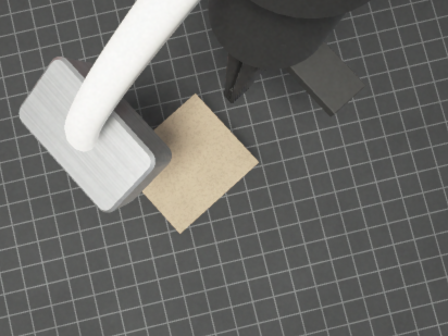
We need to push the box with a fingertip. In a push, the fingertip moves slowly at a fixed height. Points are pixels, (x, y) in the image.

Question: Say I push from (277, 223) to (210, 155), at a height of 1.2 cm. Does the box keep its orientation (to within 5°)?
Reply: No
